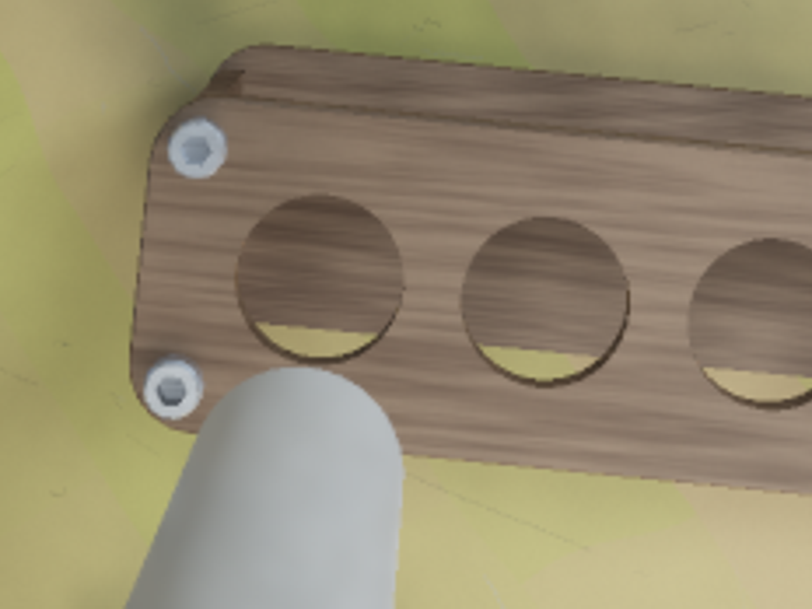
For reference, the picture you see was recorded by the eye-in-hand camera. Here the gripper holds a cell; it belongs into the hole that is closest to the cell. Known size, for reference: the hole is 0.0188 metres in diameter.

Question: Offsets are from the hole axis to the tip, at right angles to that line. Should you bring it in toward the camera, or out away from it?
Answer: In toward the camera
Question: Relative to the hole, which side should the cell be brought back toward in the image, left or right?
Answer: Left
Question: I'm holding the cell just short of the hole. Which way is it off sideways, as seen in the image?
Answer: Right.
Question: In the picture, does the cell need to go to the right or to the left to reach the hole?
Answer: It needs to go to the left.
